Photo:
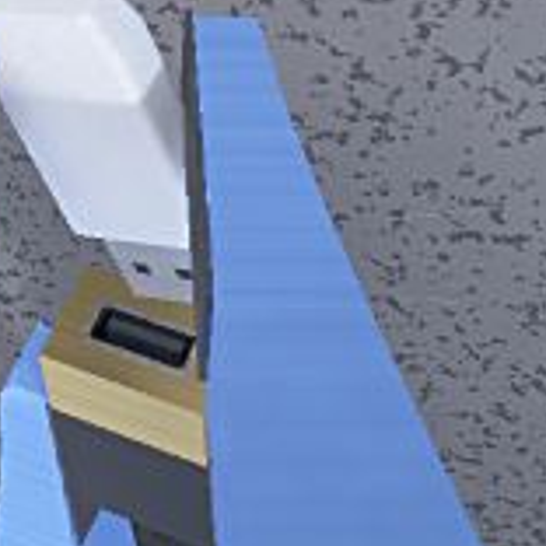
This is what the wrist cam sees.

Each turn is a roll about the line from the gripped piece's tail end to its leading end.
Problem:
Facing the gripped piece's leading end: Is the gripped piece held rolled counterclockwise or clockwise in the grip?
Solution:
Counterclockwise

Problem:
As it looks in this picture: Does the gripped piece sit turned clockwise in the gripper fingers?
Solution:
Yes

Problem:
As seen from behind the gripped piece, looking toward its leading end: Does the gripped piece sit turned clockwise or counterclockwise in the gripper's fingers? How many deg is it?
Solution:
26° clockwise

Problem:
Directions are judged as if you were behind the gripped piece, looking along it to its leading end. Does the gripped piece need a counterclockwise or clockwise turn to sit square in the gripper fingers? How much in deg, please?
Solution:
26° counterclockwise

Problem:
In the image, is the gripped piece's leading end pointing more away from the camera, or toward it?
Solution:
Away
